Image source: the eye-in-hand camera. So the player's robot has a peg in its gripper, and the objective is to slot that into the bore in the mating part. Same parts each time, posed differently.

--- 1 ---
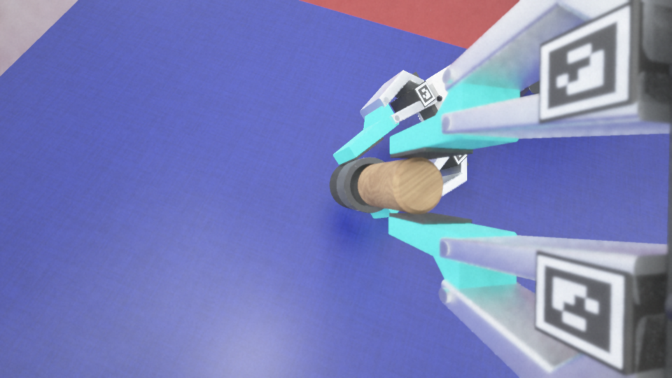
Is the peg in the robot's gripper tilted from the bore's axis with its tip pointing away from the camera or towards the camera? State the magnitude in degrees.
0 degrees
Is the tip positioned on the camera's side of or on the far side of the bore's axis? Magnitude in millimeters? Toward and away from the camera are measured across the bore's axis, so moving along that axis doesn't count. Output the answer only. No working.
0 mm
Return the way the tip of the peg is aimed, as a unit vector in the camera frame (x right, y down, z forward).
[-0.25, -0.01, 0.97]

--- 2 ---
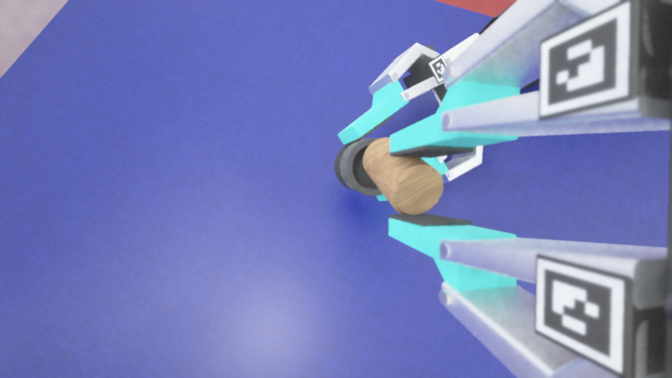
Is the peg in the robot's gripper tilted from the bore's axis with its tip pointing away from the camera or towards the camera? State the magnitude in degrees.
Towards, 1 degree
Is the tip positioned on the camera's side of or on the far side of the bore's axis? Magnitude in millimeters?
Far side, 3 mm
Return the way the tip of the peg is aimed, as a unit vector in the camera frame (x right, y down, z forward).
[-0.17, -0.42, 0.89]
